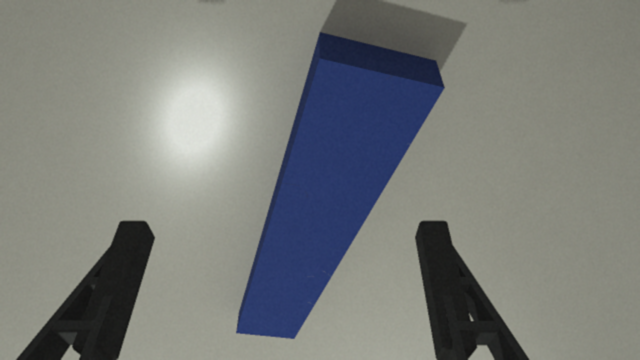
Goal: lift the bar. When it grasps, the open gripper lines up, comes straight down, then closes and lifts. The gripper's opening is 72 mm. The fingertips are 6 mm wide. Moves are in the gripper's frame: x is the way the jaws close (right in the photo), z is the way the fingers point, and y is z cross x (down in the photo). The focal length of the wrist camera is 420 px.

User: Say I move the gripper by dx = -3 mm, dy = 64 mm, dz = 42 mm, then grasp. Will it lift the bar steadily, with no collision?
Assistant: Yes.
